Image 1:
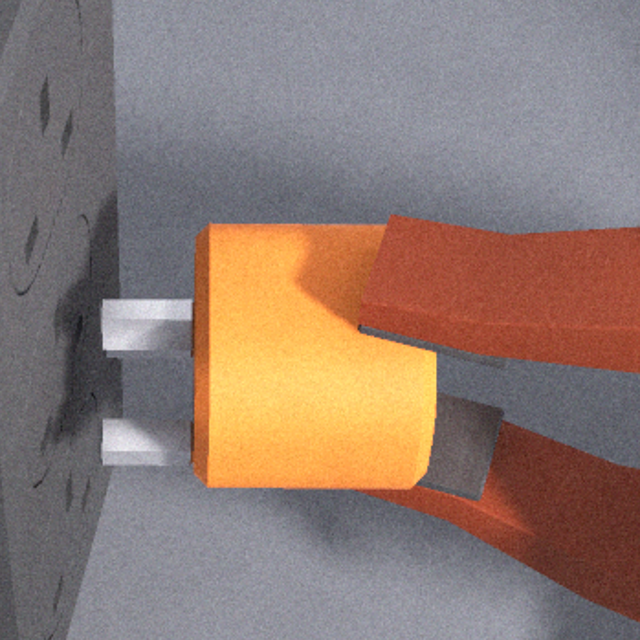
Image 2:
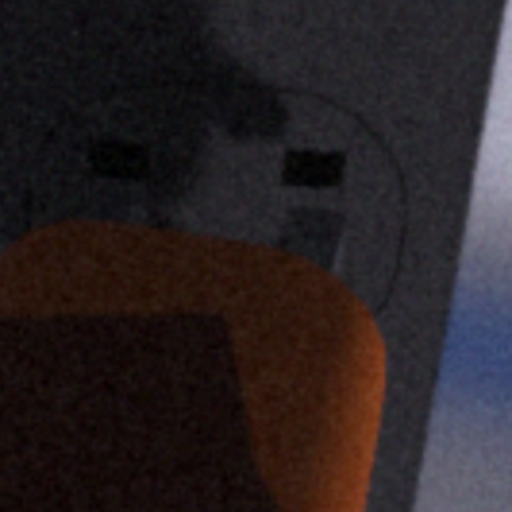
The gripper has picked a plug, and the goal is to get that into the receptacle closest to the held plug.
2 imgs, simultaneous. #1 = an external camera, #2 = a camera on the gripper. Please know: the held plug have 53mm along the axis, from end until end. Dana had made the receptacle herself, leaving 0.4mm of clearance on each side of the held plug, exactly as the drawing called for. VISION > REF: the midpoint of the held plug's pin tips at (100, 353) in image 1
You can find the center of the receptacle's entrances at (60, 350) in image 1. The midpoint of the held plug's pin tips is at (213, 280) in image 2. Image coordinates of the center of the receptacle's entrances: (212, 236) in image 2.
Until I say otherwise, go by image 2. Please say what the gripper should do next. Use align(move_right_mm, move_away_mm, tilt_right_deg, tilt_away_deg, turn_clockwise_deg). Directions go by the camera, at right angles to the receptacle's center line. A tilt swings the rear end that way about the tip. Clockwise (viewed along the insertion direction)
align(-0.3, -1.4, 11, 0, 0)
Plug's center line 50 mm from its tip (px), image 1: (405, 356)
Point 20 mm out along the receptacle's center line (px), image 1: (179, 369)
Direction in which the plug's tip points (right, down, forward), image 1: [-1.00, -0.01, -0.01]
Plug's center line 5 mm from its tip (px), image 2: (203, 304)
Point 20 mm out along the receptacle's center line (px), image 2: (208, 338)
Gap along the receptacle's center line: 7.0 mm
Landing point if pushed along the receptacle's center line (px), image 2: (214, 246)
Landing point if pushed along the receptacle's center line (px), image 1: (59, 346)
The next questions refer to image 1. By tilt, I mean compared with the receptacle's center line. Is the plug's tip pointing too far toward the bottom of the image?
Yes
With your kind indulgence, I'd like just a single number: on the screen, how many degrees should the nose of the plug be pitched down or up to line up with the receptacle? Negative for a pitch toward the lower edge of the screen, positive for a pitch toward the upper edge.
+8.9°
